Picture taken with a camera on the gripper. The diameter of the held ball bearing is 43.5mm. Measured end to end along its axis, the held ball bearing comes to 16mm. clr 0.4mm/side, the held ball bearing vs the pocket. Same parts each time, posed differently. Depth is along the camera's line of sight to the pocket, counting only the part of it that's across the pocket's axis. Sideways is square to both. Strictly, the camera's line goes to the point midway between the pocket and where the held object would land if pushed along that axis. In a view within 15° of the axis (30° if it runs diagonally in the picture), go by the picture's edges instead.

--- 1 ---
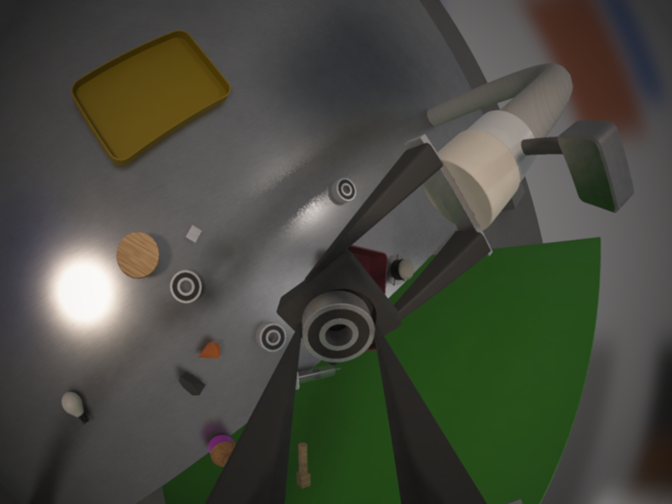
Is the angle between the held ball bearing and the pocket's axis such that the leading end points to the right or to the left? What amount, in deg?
Left, 5.0 deg
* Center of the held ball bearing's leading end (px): (336, 320)
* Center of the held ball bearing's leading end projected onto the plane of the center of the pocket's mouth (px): (336, 318)
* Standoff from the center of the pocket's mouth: 2.2 mm

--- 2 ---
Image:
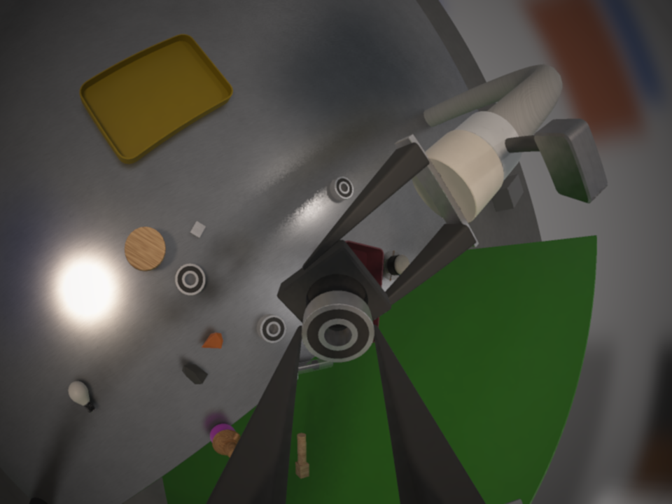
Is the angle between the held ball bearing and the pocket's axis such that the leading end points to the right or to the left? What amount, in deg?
0.0 deg
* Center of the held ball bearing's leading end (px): (337, 320)
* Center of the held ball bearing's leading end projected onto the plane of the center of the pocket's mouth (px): (336, 302)
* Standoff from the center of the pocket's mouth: 23.4 mm

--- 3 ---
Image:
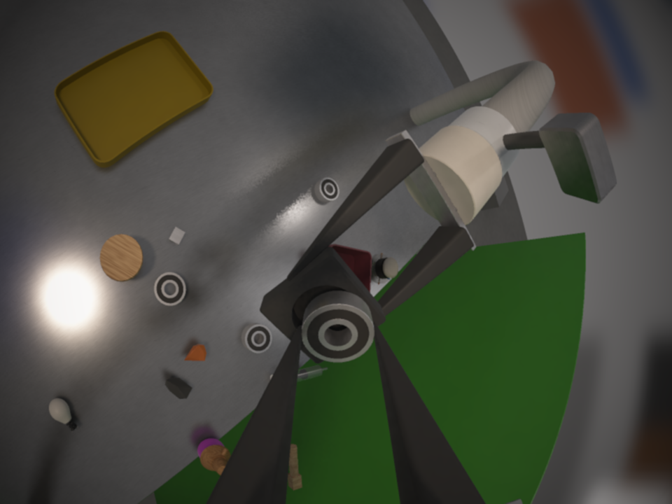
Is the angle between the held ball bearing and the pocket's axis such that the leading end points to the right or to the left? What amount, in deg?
Right, 3.1 deg
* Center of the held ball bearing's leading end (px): (337, 320)
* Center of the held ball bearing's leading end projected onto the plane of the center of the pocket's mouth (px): (337, 318)
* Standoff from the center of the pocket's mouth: 2.5 mm

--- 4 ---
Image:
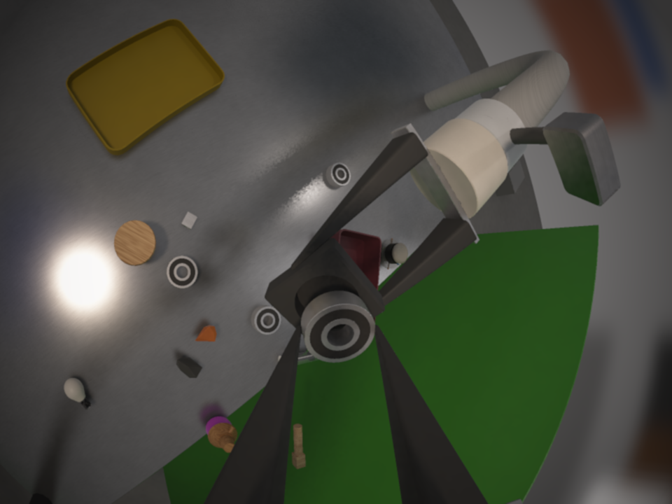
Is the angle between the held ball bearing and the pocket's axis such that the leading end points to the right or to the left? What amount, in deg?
Left, 11.5 deg
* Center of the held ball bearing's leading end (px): (334, 320)
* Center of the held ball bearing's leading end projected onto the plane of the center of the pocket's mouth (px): (334, 308)
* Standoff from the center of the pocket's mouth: 13.9 mm

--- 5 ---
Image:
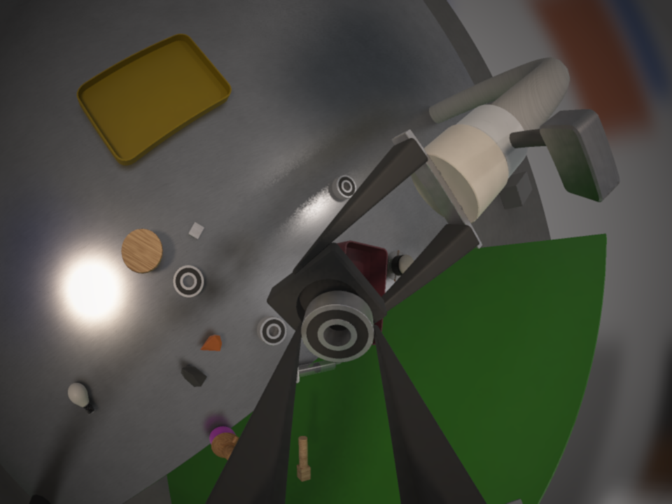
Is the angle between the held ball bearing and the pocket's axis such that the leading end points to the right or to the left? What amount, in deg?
Right, 2.7 deg
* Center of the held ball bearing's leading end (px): (338, 320)
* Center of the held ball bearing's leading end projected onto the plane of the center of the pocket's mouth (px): (338, 310)
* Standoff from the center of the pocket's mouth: 12.2 mm

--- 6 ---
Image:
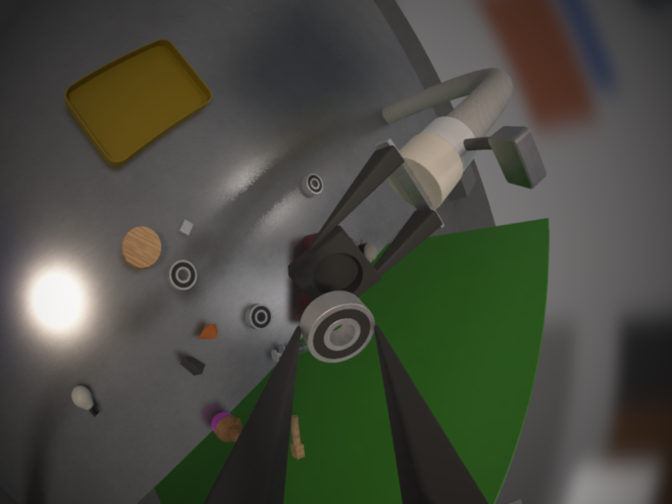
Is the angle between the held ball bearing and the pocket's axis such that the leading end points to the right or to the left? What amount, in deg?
Left, 10.6 deg
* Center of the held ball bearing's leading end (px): (332, 320)
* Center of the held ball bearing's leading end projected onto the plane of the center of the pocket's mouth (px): (318, 273)
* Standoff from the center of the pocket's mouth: 71.9 mm

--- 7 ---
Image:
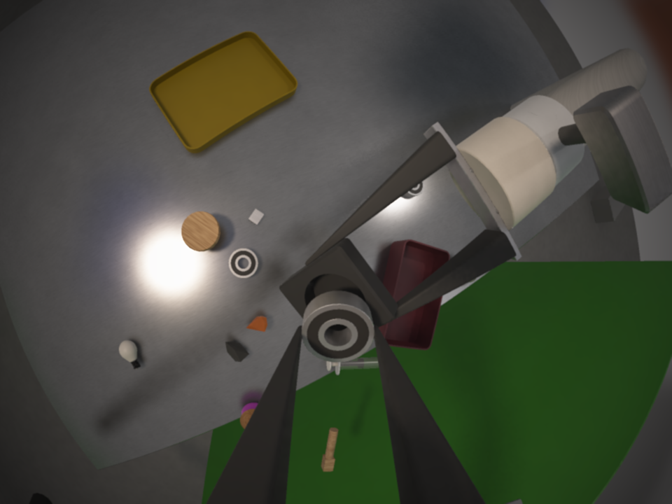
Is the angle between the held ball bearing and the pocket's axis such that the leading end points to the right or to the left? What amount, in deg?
Left, 17.2 deg
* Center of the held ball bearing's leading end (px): (337, 320)
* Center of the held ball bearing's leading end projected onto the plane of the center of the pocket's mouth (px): (343, 311)
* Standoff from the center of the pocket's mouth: 11.6 mm

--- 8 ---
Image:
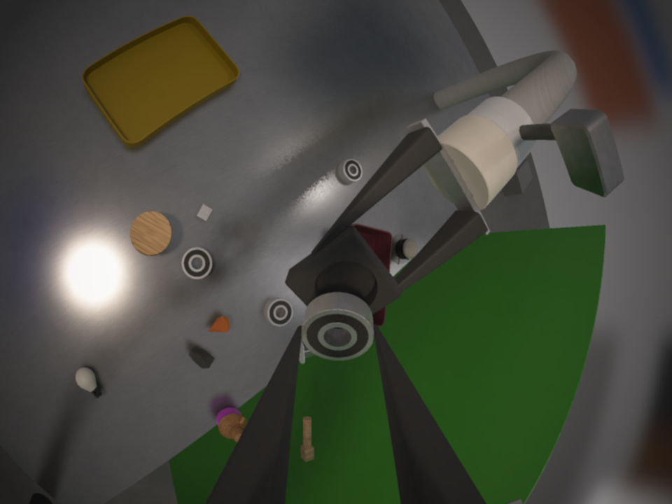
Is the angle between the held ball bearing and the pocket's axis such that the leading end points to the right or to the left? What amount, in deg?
Right, 1.8 deg
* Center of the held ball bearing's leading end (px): (338, 319)
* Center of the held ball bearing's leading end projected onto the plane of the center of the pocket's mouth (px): (338, 298)
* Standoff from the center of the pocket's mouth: 25.0 mm
